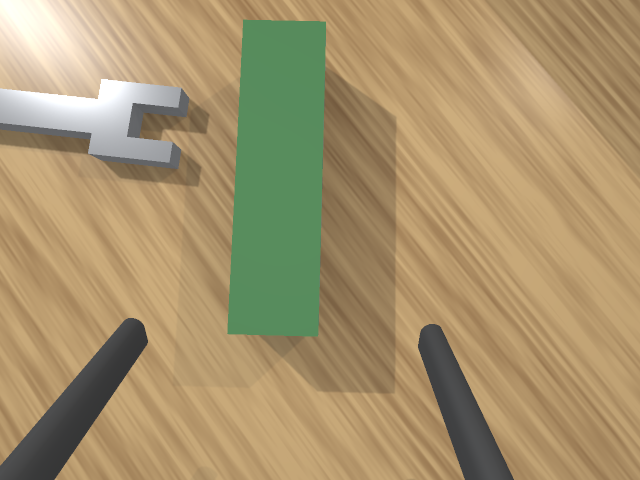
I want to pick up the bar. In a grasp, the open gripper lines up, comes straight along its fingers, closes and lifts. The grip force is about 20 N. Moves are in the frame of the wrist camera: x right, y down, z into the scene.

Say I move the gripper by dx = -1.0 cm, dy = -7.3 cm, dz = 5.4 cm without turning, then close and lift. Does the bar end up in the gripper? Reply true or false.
true

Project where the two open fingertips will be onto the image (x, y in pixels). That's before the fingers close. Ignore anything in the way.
[189, 126] and [359, 128]

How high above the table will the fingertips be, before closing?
3.1 cm

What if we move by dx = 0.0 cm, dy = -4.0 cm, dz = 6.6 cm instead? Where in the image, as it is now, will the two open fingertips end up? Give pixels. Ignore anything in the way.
[220, 207] and [376, 209]

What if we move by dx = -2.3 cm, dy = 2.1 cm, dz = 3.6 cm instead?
[133, 363] and [327, 367]

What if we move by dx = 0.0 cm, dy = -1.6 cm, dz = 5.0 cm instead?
[208, 259] and [383, 262]

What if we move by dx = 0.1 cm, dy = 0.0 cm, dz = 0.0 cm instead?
[150, 332] and [422, 337]
